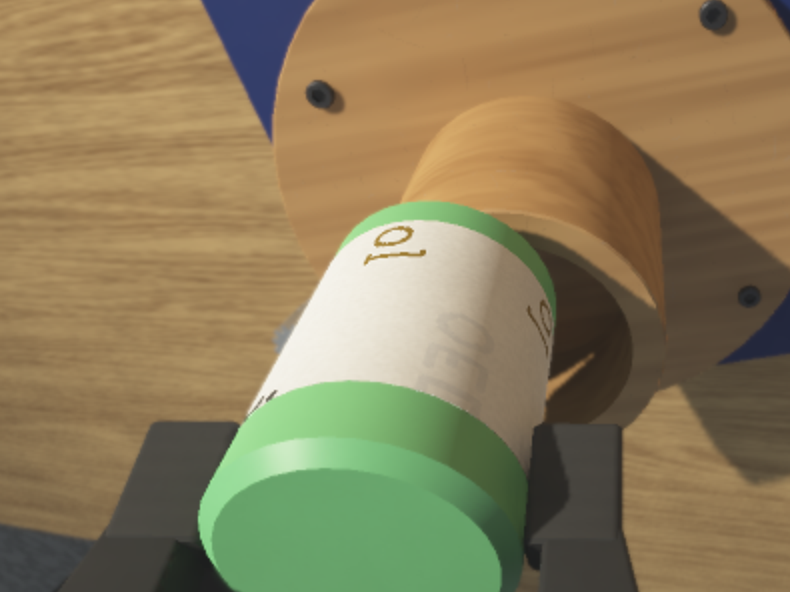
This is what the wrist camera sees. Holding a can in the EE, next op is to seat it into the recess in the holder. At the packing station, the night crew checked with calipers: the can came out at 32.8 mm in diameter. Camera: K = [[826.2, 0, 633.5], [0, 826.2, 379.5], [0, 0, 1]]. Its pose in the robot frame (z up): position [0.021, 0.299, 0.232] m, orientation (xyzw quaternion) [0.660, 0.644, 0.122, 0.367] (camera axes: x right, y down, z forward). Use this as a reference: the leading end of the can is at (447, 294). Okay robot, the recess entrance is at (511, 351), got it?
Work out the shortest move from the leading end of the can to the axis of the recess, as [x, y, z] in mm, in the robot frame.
[14.4, 5.7, -1.6]

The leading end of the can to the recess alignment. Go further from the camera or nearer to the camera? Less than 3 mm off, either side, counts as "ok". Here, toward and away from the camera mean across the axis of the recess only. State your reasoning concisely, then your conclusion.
Leading end at (447, 294), recess at (511, 351)
Gap along the axis ≈ 3.8 mm
Pushed straight in, it lands at (452, 281)
Its miss has a component of 53.4 px nearer to the camera
Scale that way ≈ 5.11 px/mm
Offset = 53.4 / 5.11 = 10.5 mm
Answer: further

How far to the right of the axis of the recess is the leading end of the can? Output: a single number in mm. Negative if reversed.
-11.6

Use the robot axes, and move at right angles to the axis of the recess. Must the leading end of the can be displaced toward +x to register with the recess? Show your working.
Move to the right ≈ 11.6 mm, along [0.44, 0.86, -0.28]
Move further from the camera ≈ 10.4 mm, along [0.90, -0.41, 0.15]
x: 11.6 × 0.44 + 10.4 × 0.9 = 14.5 mm
Answer: yes

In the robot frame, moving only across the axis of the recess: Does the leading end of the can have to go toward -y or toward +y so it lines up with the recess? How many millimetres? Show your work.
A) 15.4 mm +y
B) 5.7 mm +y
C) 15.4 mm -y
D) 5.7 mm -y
Move to the right ≈ 11.6 mm, along [0.44, 0.86, -0.28]
Move further from the camera ≈ 10.4 mm, along [0.90, -0.41, 0.15]
y: 11.6 × 0.86 + 10.4 × -0.41 = 5.7 mm
Answer: B

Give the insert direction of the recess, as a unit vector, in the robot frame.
[0.02, -0.32, -0.95]

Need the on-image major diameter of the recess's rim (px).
246 px

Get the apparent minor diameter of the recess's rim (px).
193 px

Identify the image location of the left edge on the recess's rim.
(388, 320)

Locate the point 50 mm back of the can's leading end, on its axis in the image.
(362, 559)

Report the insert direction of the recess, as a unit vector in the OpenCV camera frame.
[0.00, -0.63, 0.78]

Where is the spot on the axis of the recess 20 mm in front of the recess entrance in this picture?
(495, 433)

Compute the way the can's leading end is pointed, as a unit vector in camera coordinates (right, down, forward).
[0.00, -0.63, 0.78]
